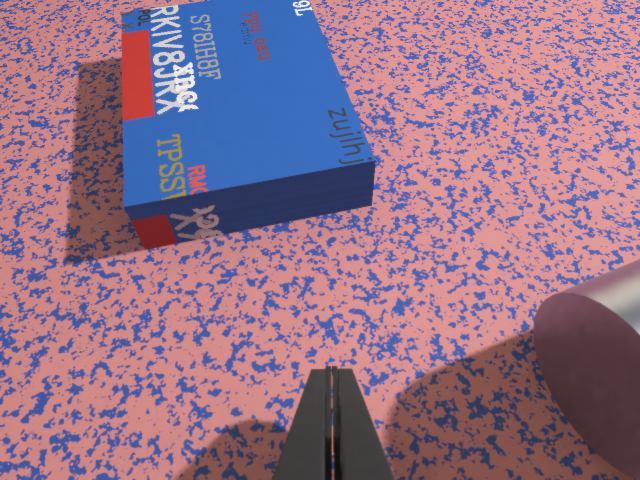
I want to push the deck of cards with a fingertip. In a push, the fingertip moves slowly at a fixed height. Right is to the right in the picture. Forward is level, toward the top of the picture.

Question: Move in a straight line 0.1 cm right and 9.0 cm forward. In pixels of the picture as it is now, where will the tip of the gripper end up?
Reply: (331, 119)

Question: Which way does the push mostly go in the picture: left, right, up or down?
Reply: up

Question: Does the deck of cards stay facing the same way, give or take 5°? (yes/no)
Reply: no
